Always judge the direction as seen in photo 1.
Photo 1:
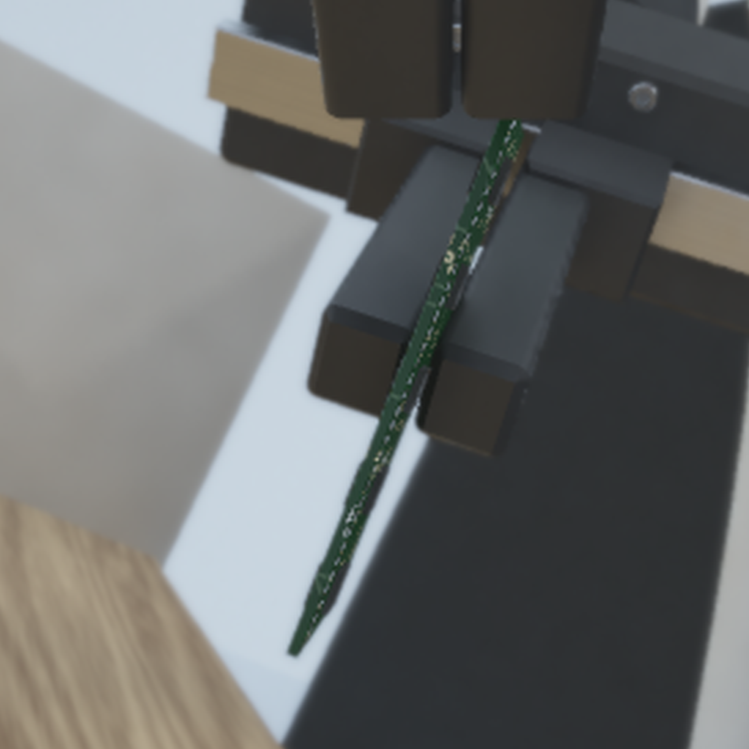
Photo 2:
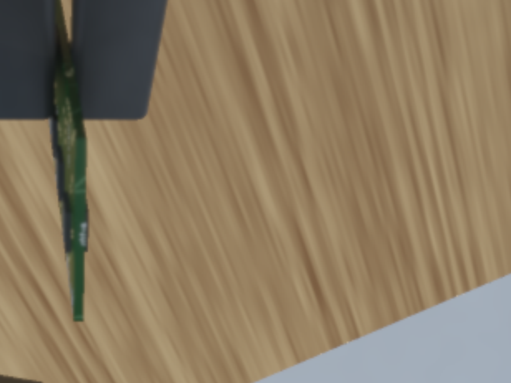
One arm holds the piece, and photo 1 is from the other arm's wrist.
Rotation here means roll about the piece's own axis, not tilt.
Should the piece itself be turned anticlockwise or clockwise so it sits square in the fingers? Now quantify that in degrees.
4° anticlockwise
